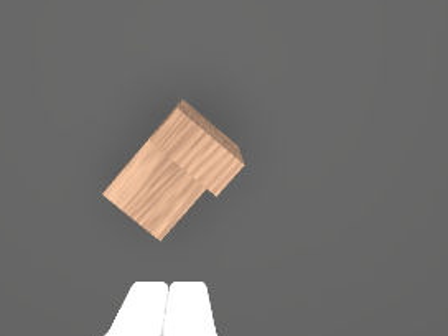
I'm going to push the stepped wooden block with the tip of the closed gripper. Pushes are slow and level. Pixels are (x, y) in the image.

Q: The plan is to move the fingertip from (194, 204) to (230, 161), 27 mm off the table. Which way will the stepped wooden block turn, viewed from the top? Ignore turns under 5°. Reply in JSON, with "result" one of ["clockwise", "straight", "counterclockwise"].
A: {"result": "counterclockwise"}
